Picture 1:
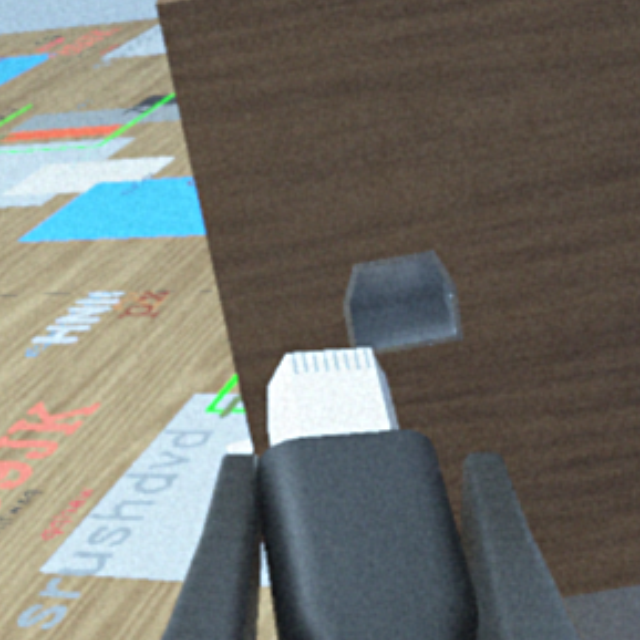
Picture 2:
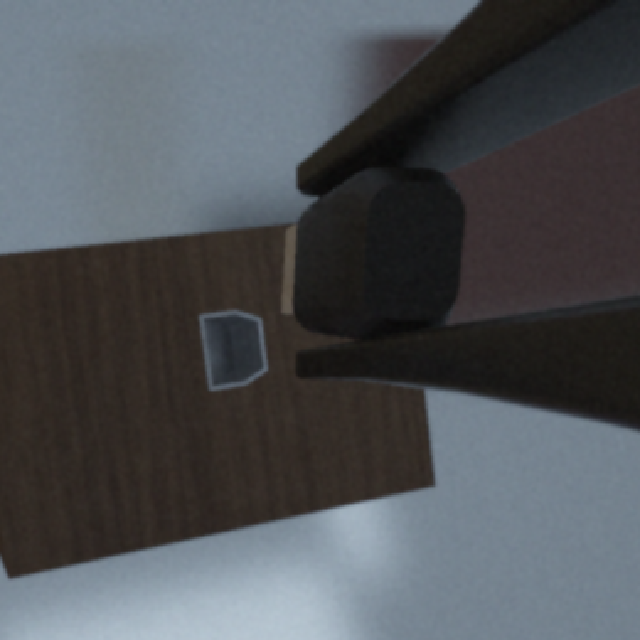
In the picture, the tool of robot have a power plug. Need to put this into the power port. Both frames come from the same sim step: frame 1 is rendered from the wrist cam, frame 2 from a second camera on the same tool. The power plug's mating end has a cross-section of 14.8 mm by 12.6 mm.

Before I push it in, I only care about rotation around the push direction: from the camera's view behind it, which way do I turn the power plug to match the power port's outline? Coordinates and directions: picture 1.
Counterclockwise

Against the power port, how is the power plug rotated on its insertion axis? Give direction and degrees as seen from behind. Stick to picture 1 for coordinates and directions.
Clockwise 9.4°

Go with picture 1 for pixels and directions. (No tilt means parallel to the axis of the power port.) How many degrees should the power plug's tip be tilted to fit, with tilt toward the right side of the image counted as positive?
2.0°

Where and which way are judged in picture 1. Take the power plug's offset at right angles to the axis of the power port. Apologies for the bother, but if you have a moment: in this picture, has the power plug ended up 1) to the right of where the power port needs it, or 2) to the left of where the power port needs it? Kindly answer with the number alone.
2

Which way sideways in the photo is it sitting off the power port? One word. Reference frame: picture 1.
left

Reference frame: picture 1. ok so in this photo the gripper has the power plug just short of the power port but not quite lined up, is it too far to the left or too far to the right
too far to the left

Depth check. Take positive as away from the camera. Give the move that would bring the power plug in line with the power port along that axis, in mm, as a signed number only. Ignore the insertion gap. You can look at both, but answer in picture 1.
+4.0

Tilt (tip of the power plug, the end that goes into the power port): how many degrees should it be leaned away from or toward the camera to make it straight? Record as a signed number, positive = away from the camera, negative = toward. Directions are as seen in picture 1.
17.8°

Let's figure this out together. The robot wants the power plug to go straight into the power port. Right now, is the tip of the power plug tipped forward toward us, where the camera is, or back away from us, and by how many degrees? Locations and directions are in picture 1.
Forward toward us, 17.8 degrees.

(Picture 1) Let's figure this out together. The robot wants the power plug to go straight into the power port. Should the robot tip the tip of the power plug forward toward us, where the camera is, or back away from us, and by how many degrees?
Back away from us, 17.8 degrees.
